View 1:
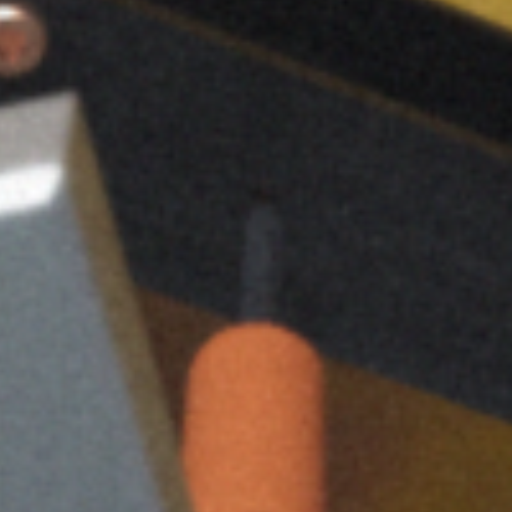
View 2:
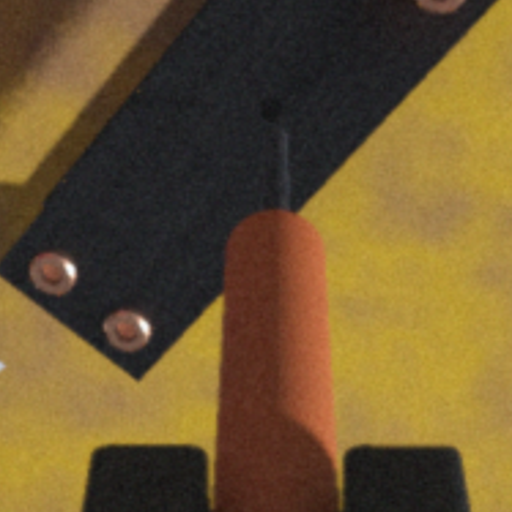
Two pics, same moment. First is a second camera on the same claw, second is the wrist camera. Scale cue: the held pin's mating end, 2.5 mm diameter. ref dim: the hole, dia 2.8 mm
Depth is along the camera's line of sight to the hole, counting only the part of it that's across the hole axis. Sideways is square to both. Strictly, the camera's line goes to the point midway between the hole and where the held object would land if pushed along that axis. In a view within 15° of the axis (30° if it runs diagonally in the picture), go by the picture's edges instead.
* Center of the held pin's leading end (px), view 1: [264, 206]
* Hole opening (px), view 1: [266, 190]
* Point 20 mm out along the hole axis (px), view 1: [268, 351]
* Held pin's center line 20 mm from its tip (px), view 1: [259, 326]
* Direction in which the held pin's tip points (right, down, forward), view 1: [-0.04, -0.43, 0.90]
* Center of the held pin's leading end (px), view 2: [275, 124]
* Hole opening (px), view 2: [270, 109]
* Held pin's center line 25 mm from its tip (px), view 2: [275, 234]
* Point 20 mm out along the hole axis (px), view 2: [233, 186]
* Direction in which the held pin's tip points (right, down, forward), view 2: [0.02, -0.52, 0.85]
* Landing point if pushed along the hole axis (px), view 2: [281, 110]
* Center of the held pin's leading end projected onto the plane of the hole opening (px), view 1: [263, 176]
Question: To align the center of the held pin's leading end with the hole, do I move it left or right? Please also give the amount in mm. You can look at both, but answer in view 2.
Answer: 1 mm left
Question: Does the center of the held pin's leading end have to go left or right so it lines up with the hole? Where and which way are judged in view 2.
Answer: Left
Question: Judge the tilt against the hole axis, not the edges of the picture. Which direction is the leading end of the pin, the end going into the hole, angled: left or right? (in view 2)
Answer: left
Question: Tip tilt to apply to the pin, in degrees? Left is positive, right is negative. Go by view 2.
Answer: -10°
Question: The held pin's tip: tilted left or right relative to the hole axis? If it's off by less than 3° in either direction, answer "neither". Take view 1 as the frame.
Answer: neither
